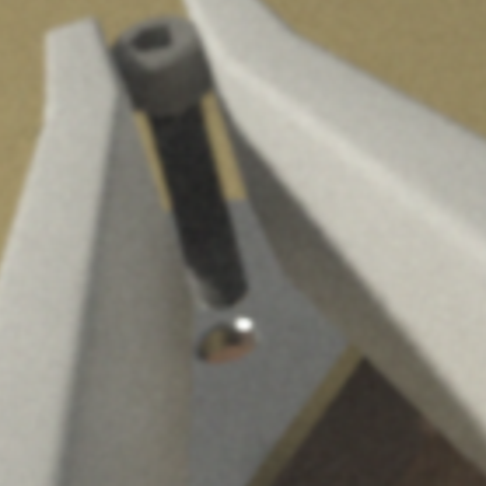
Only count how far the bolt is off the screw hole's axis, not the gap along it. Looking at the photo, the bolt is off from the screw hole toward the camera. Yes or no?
Yes

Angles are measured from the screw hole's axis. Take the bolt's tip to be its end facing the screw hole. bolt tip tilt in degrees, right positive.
-3

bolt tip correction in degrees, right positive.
3

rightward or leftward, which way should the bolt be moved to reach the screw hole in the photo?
leftward

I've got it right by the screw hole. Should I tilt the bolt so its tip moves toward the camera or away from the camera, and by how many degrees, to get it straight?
Tip toward the camera, 4°
